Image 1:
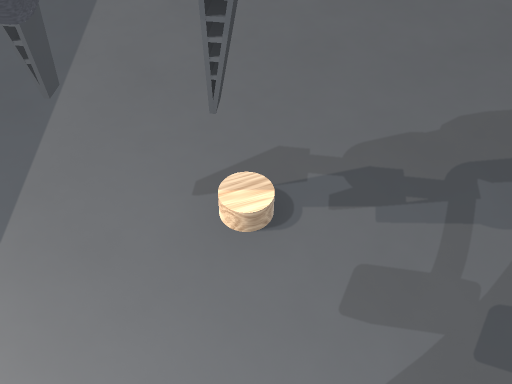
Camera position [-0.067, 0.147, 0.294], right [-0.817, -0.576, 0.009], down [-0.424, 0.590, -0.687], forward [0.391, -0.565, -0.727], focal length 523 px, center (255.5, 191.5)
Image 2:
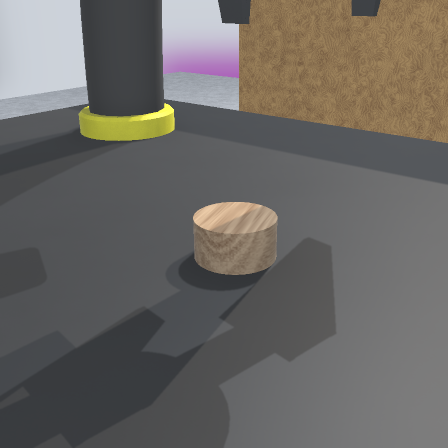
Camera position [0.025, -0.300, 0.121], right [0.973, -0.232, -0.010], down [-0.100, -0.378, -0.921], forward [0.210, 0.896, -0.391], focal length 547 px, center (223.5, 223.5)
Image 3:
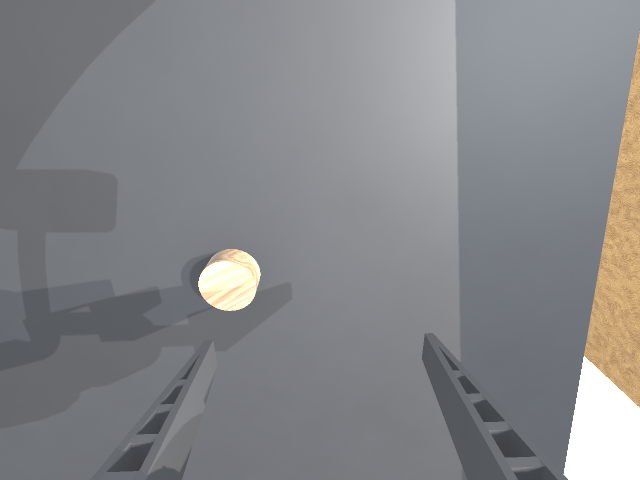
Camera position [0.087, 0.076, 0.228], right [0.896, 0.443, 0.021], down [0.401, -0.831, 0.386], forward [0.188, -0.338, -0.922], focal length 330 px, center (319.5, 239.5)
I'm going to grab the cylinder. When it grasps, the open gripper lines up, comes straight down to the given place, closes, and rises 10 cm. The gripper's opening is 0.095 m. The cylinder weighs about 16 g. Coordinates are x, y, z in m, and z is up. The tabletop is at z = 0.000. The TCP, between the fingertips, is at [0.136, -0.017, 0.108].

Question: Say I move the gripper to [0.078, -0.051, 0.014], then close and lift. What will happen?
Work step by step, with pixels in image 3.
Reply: Open fingertips: [159, 267] and [291, 264]
Their height above the table: 0.014 m
Way in: clear.
The fingers overlap it by 0.007 m from their tips.
Width at the pads: 0.038 m
Once gripped, the pads press on it about 15° from head-on.
Weight: about 16 g
Center of mass: [230, 279], 0.013 m horizontally from the middle of where it's gripped
The pads can hold that.
Answer: It's held firmly, and lifts cleanly.

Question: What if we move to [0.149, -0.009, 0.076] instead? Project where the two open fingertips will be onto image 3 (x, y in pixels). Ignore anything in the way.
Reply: [259, 309] and [434, 304]

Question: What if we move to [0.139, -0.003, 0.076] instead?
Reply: [246, 293] and [423, 287]

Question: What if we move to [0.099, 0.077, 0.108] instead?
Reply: [206, 117] and [485, 110]

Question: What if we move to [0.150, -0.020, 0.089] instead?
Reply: [249, 342] and [432, 336]

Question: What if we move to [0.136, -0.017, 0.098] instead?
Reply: [221, 338] and [416, 332]

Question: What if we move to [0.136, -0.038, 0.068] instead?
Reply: [222, 330] and [382, 325]

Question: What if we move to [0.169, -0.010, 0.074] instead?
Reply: [293, 322] and [461, 317]

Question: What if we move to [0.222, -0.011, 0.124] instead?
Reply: [392, 433] and [599, 425]
